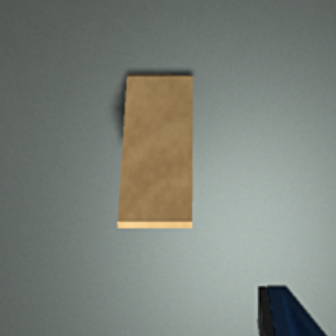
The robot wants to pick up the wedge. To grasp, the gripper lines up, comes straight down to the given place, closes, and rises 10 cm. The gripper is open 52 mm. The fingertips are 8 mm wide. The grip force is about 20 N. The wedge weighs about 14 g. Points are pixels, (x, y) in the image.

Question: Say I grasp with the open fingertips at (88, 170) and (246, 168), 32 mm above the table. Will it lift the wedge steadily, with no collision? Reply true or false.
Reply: true
